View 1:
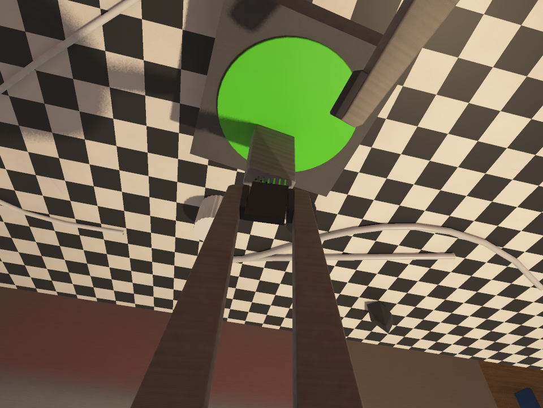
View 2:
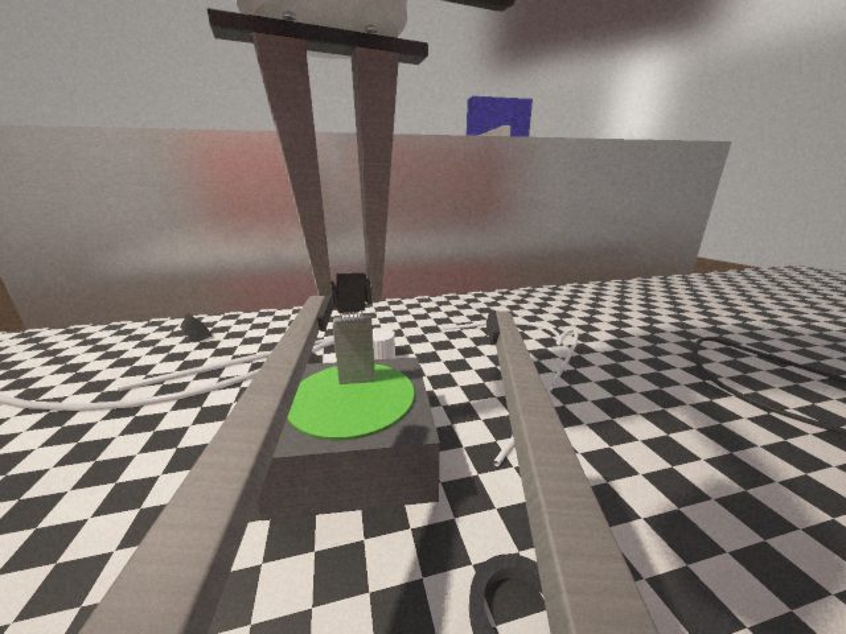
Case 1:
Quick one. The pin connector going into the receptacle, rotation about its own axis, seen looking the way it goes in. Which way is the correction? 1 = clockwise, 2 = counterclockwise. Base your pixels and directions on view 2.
1
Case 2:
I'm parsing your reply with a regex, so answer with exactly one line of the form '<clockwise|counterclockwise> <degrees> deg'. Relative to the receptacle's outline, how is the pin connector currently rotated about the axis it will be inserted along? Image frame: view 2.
counterclockwise 16 deg
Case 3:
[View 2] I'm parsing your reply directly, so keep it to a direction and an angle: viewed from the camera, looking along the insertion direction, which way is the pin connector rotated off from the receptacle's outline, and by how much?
counterclockwise 16°
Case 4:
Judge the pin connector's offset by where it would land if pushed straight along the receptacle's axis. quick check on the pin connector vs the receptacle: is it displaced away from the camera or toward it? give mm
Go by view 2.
toward the camera, 4 mm
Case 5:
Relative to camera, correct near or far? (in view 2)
Far
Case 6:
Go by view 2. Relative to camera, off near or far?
Near
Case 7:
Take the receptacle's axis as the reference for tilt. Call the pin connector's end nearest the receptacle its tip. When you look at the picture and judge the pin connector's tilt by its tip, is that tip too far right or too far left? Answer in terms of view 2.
The tip is too far left.
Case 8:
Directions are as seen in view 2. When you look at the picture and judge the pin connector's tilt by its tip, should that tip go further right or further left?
The tip should go further right.
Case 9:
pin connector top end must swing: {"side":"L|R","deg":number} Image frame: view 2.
{"side":"L","deg":4}
